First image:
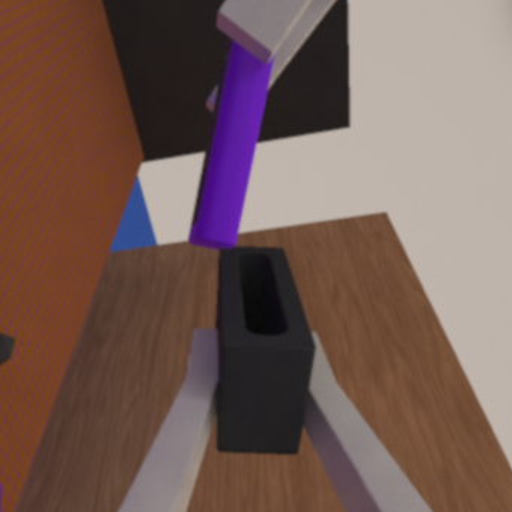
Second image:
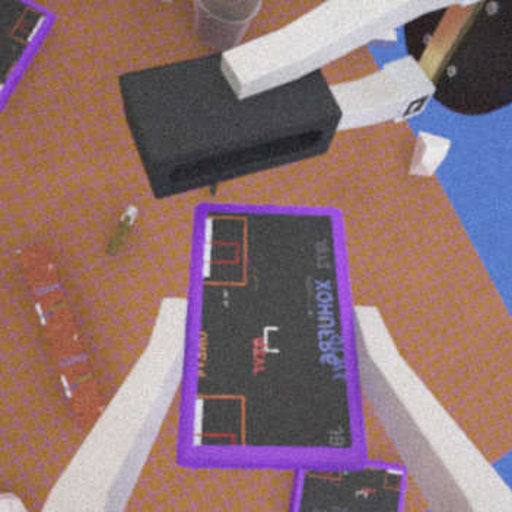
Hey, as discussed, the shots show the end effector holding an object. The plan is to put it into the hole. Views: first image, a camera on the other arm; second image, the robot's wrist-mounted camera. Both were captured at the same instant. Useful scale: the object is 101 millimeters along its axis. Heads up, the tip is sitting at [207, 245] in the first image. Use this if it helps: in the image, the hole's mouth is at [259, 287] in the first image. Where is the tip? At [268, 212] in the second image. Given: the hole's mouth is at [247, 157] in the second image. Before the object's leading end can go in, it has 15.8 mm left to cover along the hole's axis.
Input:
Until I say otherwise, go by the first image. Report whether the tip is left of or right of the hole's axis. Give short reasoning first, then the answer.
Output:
Tip at [207, 245], hole at [259, 287]
Gap along the axis ≈ 15.8 mm
Pushed straight in, it lands at [205, 291]
Its miss has a component of 53.0 px left
Scale that way ≈ 3.05 px/mm
Offset = 53.0 / 3.05 = 17.4 mm
Answer: Left
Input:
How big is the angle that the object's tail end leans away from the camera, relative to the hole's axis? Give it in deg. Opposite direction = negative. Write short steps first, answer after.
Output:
If it were straight, the object would be seen about 69° from end-on
It's seen about 91° from end-on
Its tail end leans 91 - 69 = 22° away from the camera, so its tip points towards the camera
Answer: 22
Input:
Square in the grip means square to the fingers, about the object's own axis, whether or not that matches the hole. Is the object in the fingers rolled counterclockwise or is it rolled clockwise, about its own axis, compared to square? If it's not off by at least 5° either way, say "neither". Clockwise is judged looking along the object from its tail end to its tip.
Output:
neither
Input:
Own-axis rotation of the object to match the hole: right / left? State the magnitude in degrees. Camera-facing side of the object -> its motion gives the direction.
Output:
Left, 2°
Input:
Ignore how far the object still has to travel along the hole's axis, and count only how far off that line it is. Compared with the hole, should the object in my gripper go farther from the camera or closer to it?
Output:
It should go farther from the camera.
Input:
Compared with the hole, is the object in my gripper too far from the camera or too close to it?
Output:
It's too close to the camera.
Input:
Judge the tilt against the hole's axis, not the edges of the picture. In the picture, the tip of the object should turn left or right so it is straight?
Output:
right
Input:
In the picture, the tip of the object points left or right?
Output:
left
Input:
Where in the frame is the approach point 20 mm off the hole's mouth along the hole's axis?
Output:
[264, 229]
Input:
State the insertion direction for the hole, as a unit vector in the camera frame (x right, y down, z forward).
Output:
[-0.03, 0.87, 0.49]
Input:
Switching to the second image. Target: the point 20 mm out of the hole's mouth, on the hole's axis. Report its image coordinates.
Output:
[267, 201]
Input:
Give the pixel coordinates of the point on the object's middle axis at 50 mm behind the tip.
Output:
[269, 321]
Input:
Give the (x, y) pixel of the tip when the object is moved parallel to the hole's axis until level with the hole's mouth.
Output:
[254, 180]
